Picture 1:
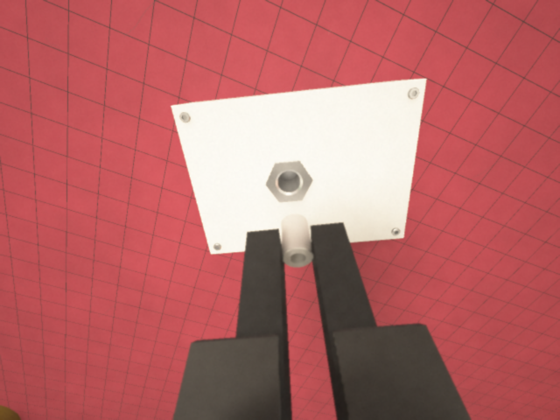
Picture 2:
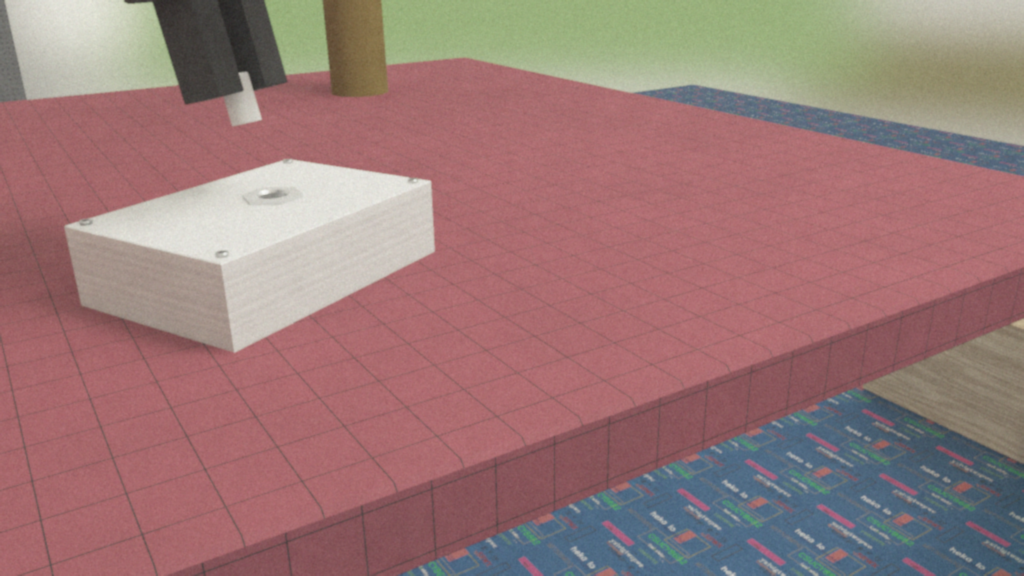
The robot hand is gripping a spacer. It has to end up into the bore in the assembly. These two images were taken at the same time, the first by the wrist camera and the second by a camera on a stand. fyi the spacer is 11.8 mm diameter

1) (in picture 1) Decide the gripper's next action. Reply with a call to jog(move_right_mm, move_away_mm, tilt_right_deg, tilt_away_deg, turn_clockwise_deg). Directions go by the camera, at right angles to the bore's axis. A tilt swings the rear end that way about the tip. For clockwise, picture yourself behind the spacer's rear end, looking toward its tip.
jog(-0.2, -9.0, 0, -14, 0)
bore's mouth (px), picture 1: (289, 182)
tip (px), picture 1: (294, 223)
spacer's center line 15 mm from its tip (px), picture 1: (296, 250)
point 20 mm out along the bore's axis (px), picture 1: (290, 197)
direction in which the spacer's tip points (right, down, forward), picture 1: [-0.03, -0.64, 0.76]
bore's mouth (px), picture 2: (272, 194)
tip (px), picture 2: (247, 122)
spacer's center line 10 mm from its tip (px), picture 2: (239, 98)
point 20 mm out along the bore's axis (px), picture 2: (266, 145)
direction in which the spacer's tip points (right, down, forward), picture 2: [0.22, 0.94, 0.25]
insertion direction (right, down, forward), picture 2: [0.02, 0.93, 0.38]
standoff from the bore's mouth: 28.5 mm
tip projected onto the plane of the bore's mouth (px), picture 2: (255, 191)
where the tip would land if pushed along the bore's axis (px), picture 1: (291, 198)

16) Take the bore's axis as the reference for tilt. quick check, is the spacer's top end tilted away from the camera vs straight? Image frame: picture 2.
yes

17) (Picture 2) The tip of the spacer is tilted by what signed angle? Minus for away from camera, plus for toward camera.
+11°

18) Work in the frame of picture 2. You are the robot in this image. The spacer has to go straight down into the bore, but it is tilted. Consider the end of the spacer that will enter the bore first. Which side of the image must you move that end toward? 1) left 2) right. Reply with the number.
1

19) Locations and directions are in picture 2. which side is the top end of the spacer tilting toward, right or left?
left
